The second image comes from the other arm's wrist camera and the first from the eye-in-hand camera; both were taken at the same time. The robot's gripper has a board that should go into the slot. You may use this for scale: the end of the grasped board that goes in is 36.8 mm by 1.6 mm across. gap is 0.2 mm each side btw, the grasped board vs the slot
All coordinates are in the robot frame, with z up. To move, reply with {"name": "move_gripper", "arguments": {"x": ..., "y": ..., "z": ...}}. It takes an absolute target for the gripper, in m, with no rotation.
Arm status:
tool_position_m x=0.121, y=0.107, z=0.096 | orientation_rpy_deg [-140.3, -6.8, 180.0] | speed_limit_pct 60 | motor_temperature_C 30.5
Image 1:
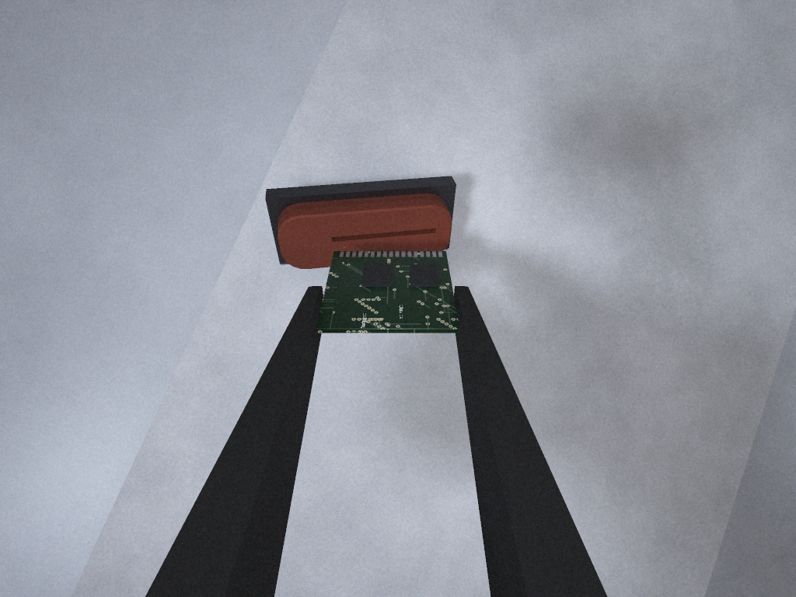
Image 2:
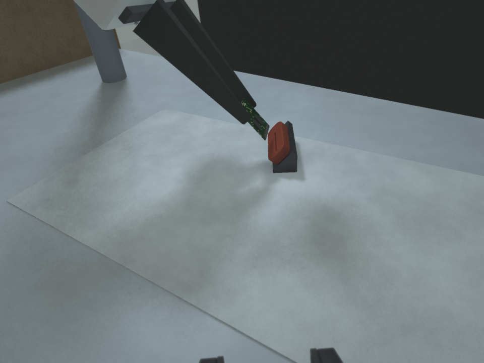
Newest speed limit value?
60%
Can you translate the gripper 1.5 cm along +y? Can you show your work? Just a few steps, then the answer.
Now at x=0.121, y=0.107, z=0.096
Move by x=0.000, y=0.015, z=0.000
x: 0.121 + 0.000 = 0.121
y: 0.107 + 0.015 = 0.122
z: 0.096 + 0.000 = 0.096
So: {"name": "move_gripper", "arguments": {"x": 0.121, "y": 0.122, "z": 0.096}}
